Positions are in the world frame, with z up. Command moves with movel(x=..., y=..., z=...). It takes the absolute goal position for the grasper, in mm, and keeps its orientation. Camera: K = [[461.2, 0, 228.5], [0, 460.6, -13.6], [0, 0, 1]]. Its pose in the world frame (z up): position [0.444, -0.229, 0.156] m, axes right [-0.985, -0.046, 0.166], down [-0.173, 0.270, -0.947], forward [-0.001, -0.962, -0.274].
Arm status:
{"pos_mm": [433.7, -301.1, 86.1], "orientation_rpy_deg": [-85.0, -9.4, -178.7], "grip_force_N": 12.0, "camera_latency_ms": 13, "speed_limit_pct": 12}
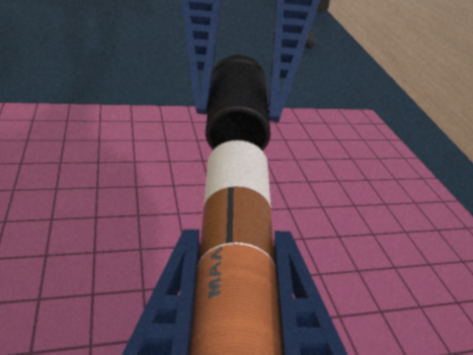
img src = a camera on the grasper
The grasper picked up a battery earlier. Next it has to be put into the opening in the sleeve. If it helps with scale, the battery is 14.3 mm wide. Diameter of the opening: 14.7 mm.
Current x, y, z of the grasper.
[433.7, -301.1, 86.1]
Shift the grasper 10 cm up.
movel(x=433.7, y=-301.1, z=186.1)
